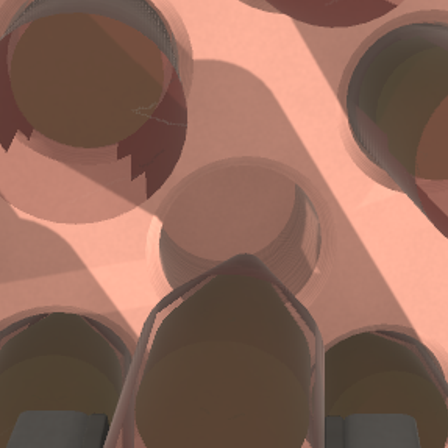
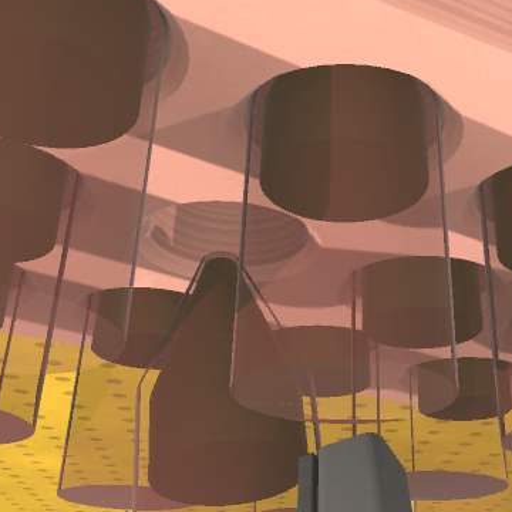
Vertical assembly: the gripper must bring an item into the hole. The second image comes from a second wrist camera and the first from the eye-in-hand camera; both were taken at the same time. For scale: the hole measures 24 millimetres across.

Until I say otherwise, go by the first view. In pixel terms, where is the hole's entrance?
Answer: (242, 248)
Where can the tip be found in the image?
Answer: (245, 271)
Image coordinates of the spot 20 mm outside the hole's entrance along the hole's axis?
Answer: (261, 308)
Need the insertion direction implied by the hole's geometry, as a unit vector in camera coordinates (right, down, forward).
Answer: [-0.19, -0.19, 0.96]
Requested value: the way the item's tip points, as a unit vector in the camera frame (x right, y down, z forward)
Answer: [0.01, -0.31, 0.95]
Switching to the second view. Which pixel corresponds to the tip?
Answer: (220, 262)
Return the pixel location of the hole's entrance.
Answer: (228, 245)
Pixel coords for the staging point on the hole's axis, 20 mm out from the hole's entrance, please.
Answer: (217, 378)
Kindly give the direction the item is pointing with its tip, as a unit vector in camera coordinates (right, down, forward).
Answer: [-0.11, -0.74, 0.66]
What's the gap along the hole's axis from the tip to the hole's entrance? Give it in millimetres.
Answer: 3.6 mm
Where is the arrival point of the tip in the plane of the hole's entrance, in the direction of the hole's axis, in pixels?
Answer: (222, 240)
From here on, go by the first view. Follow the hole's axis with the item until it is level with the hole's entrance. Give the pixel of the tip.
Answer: (242, 261)
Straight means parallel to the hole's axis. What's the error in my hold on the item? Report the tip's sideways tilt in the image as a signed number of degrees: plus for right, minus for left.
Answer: 13°
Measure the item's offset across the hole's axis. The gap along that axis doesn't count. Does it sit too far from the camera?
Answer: Yes.
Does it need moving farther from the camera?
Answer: No.
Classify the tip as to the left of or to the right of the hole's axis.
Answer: left
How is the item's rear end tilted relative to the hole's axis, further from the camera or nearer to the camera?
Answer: further
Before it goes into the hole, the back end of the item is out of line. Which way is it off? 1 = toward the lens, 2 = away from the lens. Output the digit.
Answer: 2
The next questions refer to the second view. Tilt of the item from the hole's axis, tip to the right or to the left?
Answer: left
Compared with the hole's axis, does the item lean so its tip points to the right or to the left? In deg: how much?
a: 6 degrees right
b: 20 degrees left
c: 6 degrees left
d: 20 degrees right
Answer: c
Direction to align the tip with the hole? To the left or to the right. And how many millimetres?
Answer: right, 0.9 mm
